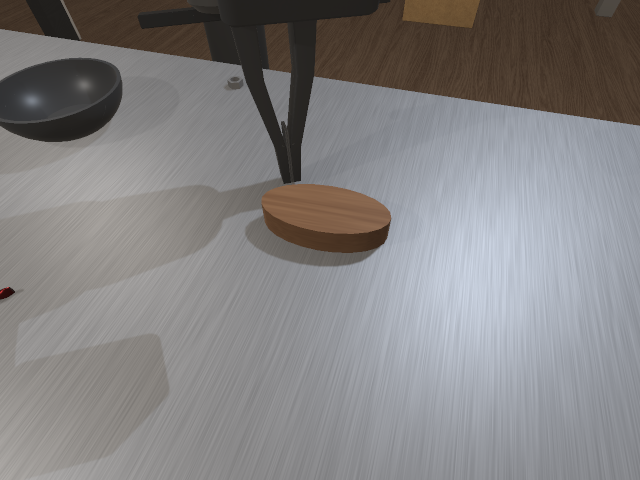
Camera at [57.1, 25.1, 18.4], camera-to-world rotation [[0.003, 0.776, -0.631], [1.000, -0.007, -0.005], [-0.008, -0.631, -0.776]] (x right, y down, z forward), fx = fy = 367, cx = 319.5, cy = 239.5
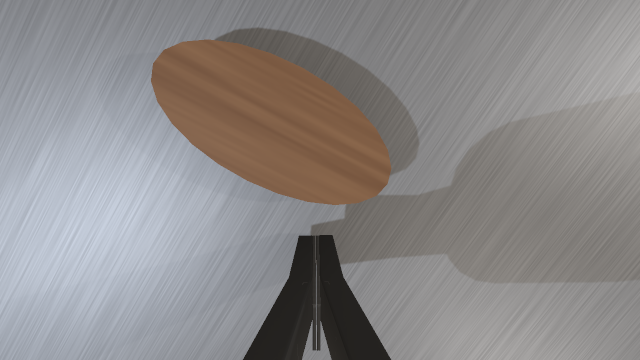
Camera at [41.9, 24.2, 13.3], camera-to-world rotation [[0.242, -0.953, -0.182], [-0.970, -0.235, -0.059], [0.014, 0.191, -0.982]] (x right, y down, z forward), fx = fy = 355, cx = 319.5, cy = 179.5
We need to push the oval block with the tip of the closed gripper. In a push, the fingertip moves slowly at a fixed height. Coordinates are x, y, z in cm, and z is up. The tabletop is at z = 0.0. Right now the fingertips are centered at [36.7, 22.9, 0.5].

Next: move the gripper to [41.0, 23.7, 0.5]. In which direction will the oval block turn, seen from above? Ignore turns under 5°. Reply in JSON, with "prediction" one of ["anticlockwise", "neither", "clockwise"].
{"prediction": "anticlockwise"}

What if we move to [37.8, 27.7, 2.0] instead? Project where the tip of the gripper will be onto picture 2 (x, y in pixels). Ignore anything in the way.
[181, 206]

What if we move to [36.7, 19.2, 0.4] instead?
[407, 273]
